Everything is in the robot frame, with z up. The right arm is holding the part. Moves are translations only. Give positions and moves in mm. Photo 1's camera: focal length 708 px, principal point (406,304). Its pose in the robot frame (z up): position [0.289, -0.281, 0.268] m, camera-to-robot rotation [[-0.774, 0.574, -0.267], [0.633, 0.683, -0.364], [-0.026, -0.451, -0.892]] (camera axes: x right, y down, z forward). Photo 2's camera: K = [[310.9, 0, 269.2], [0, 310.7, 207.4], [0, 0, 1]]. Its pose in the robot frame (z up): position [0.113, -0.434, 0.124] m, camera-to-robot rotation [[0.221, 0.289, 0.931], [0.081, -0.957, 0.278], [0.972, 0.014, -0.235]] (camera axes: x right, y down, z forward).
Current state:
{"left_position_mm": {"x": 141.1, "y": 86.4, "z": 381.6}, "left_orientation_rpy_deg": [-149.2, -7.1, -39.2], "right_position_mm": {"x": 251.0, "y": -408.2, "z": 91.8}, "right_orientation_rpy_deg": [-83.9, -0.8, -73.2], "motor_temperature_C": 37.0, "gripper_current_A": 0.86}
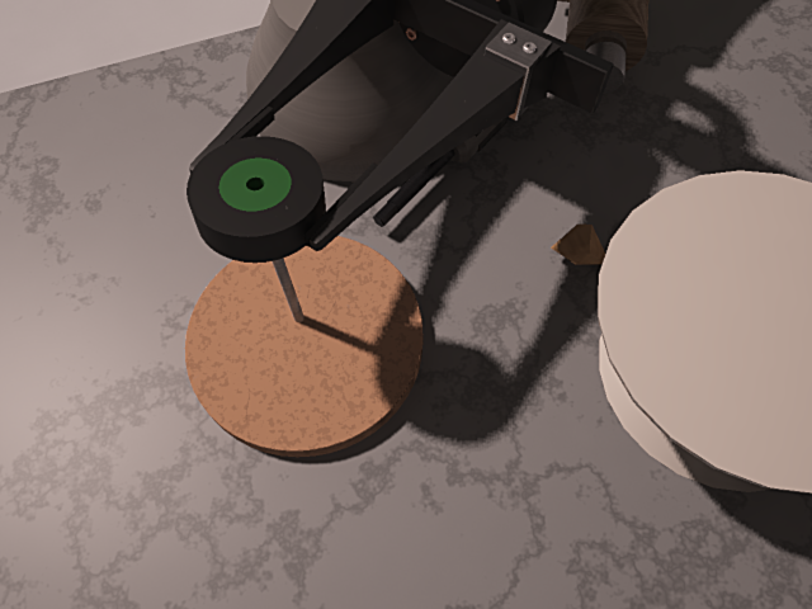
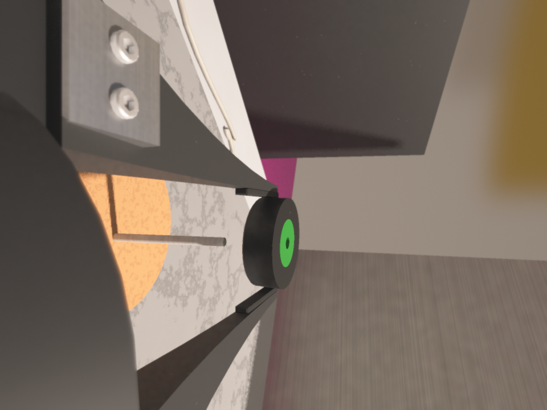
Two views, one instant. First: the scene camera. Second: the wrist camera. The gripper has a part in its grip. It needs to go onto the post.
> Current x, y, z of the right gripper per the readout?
{"x": 251.0, "y": -408.2, "z": 91.8}

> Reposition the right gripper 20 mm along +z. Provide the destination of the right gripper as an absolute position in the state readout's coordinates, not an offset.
{"x": 251.0, "y": -408.2, "z": 111.8}
